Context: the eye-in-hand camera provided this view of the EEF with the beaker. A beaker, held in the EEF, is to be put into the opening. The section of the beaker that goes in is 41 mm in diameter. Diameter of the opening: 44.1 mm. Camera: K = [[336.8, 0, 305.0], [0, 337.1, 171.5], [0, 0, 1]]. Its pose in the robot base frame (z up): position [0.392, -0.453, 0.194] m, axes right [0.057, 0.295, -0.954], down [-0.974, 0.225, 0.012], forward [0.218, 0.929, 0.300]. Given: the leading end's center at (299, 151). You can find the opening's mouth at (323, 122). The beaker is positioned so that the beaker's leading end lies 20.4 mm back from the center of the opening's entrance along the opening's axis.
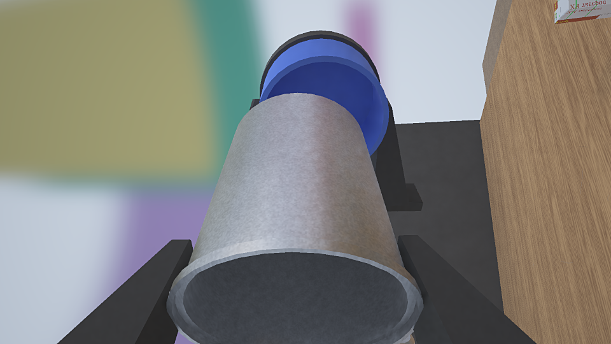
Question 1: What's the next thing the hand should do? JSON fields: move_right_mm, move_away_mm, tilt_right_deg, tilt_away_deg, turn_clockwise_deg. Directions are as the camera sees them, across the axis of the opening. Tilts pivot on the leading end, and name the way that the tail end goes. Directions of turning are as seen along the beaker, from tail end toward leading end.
{"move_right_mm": 8.6, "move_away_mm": 0.6, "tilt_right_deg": 1, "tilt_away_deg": -7, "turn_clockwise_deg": 0}
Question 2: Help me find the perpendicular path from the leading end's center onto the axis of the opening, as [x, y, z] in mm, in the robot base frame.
[0.5, 2.7, -8.2]
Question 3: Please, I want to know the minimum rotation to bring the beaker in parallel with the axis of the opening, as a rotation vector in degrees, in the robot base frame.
[0, -3, 7]
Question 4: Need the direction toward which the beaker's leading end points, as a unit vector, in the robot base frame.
[0.81, 0.54, 0.22]
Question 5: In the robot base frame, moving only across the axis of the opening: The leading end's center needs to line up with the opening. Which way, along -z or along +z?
-z
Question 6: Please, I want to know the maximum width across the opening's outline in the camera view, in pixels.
121
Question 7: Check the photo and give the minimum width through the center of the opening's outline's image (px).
109
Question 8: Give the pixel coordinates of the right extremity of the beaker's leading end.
(364, 148)
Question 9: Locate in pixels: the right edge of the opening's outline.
(383, 118)
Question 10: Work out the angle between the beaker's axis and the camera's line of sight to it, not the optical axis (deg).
38
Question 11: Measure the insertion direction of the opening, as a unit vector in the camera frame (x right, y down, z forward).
[-0.01, -0.57, 0.82]
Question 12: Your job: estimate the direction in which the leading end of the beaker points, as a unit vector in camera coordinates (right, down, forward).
[0.00, -0.67, 0.74]
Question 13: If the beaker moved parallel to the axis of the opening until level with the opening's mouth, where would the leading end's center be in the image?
(299, 122)
